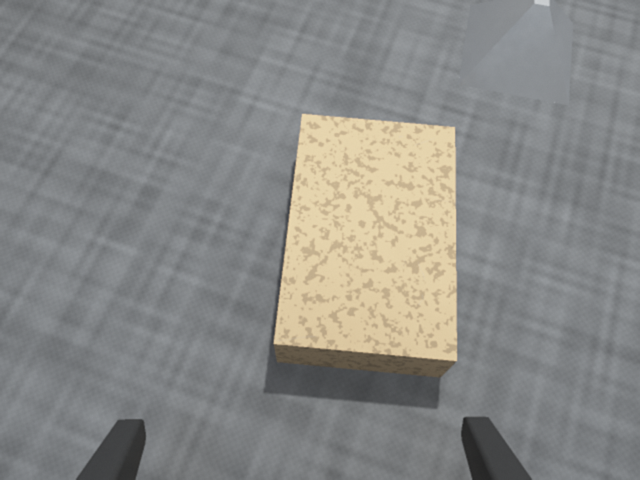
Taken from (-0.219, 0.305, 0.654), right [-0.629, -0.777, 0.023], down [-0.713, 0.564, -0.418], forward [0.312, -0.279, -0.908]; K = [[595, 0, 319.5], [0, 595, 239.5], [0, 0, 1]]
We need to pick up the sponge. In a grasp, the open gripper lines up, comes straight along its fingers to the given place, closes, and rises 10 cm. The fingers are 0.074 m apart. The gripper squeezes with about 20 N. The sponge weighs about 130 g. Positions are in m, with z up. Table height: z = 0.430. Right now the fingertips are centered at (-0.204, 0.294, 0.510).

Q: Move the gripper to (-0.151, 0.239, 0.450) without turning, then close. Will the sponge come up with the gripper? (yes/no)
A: no

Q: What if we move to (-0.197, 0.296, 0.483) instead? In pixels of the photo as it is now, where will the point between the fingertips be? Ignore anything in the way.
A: (280, 424)

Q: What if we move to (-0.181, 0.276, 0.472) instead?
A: (302, 345)

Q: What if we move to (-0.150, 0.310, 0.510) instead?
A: (123, 296)

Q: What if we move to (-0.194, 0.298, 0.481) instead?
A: (271, 421)
